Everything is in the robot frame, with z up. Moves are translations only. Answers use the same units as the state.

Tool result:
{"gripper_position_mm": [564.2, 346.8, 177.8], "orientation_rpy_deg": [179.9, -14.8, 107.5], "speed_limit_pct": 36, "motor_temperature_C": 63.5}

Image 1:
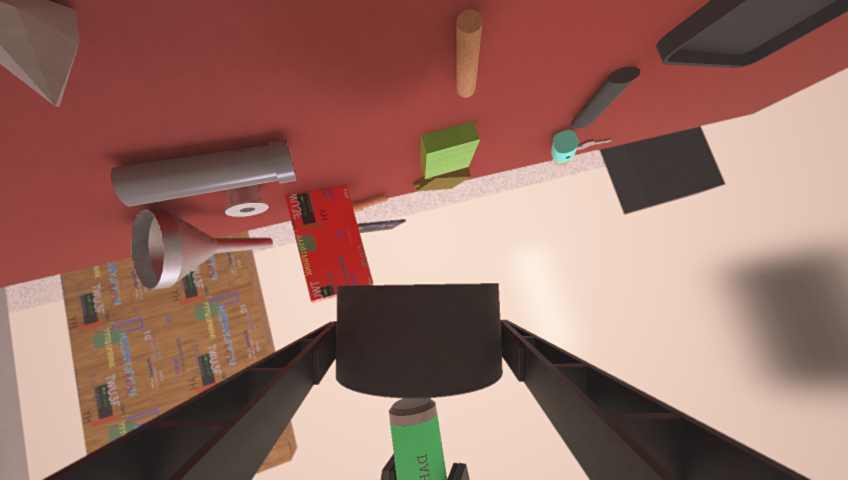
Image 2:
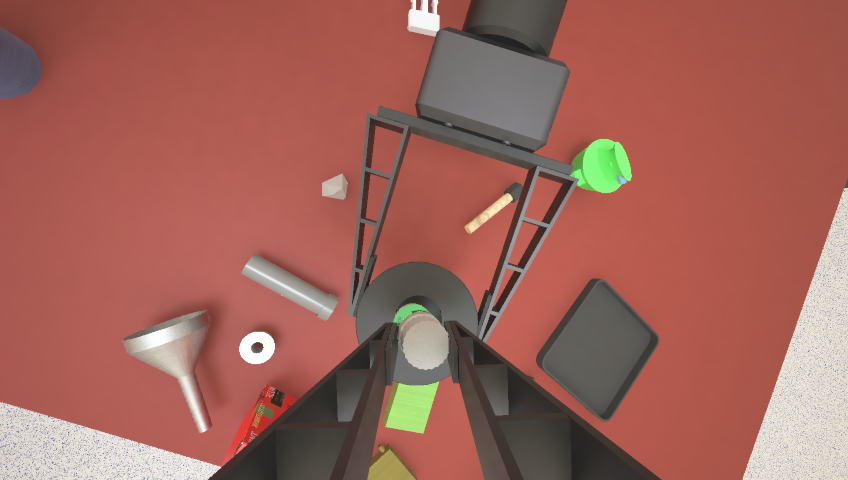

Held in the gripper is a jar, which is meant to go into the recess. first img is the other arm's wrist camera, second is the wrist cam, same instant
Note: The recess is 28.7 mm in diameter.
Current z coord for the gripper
177.8 mm
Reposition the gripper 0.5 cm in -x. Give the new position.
[559.2, 346.8, 177.8]
